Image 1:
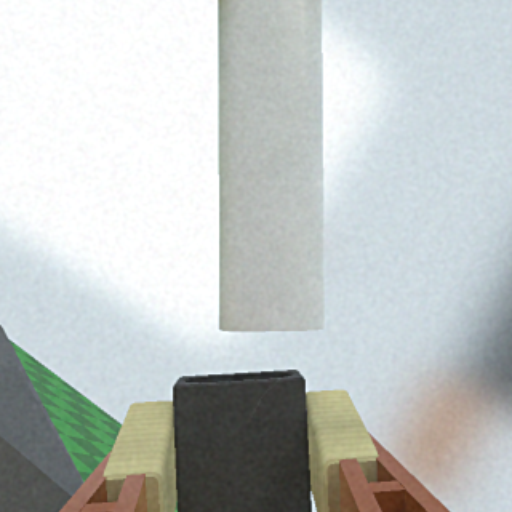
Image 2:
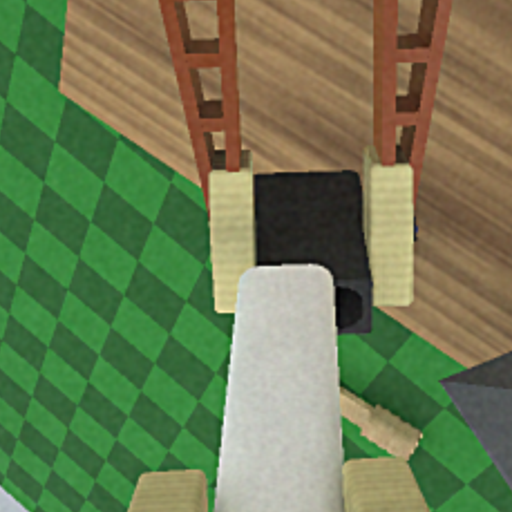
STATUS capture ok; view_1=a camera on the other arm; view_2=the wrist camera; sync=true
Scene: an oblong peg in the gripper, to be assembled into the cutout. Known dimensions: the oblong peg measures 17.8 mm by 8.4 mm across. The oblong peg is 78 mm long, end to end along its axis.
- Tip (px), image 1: [272, 328]
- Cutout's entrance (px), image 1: [239, 376]
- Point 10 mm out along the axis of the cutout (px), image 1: [236, 322]
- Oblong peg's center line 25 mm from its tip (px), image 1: [271, 179]
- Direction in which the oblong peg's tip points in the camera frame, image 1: [0.01, 1.00, -0.02]
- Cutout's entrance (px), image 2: [315, 309]
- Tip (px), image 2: [286, 284]
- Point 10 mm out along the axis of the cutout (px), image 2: [318, 340]
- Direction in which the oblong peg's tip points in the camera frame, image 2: [-0.04, -0.48, 0.88]
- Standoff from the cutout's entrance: 0.92 cm
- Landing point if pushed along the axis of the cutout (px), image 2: [284, 257]
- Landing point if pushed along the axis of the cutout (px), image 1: [274, 383]
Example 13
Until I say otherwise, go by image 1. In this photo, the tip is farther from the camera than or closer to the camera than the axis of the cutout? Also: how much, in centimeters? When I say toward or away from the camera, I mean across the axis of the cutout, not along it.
1.28 cm closer
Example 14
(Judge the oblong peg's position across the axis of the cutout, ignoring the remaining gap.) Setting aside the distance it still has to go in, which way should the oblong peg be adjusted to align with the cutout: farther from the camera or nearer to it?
Farther
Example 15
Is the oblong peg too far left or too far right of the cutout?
right
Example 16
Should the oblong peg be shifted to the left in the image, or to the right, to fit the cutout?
It should be shifted to the left.
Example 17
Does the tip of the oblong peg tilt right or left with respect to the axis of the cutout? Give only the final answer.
Left
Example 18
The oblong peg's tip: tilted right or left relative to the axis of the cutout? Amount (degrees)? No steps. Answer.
2° left
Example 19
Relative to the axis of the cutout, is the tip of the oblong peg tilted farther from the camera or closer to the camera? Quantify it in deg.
3° farther
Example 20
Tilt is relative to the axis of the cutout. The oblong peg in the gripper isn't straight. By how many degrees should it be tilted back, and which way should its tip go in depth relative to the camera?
3°, tip toward the camera
